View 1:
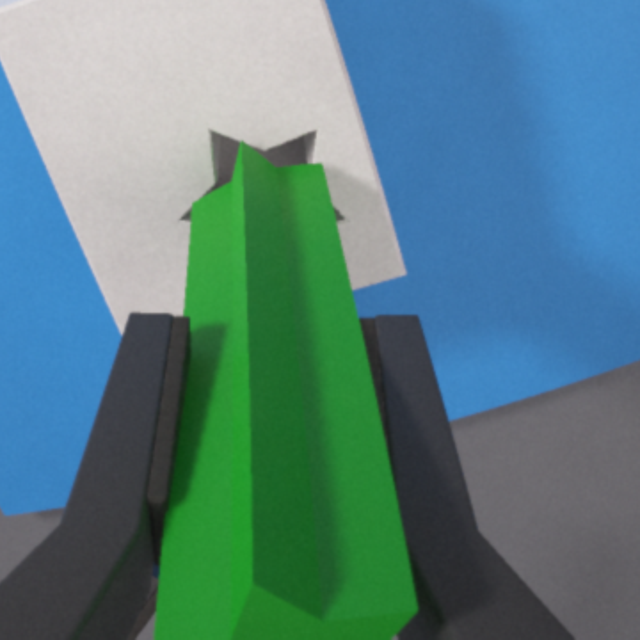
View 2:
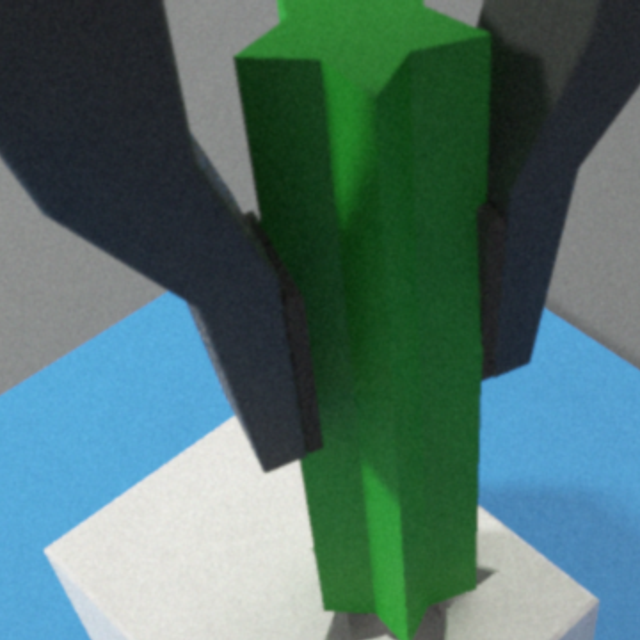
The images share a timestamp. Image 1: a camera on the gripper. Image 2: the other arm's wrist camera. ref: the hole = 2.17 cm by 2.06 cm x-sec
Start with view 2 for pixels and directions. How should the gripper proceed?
Twist the gripped object 18° counterclockwise, as seen from its tail end. Then slide it straight in.
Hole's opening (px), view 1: [263, 196]
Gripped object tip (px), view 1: [263, 201]
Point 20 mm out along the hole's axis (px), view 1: [265, 277]
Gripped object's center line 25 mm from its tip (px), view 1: [271, 307]
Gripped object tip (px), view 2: [397, 579]
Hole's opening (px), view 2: [397, 586]
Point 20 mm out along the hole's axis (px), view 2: [387, 482]
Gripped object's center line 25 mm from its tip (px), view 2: [387, 439]
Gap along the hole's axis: 1.4 mm
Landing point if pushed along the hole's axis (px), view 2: [397, 586]
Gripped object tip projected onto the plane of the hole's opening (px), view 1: [263, 196]
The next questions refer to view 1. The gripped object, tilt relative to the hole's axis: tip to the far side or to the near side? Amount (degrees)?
Far side, 1°
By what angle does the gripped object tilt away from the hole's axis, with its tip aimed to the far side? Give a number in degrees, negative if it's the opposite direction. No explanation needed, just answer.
1
